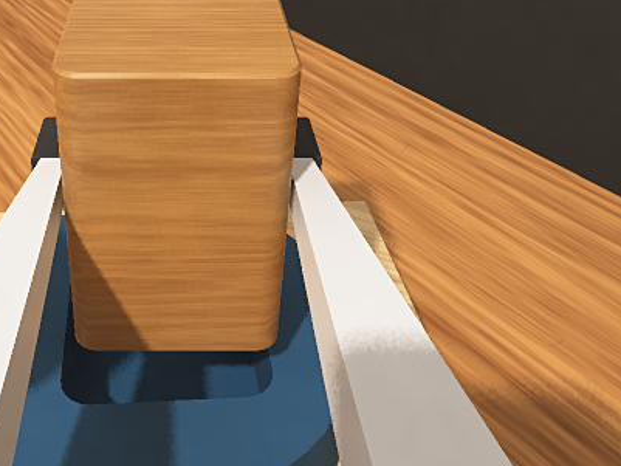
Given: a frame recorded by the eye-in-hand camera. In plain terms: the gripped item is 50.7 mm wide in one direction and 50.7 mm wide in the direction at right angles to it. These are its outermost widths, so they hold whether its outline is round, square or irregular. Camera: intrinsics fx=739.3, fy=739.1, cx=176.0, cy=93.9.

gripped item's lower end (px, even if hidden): [176, 280]
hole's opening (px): [164, 319]
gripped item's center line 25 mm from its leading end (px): [176, 207]
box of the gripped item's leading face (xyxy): [76, 224, 276, 350]
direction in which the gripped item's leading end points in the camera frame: [0.00, 0.88, 0.48]
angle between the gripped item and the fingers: 90°
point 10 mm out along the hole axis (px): [163, 292]
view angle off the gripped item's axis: 47°
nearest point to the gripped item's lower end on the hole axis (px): [163, 289]
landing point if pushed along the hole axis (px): [176, 310]
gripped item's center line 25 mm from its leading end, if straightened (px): [176, 207]
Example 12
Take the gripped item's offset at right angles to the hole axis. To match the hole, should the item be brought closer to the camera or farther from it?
Closer
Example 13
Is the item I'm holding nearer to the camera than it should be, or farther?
It's farther than it should be.
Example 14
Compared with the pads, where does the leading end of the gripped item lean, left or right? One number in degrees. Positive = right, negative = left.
0
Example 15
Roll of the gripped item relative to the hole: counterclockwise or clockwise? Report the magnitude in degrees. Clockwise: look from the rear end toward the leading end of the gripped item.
3° clockwise
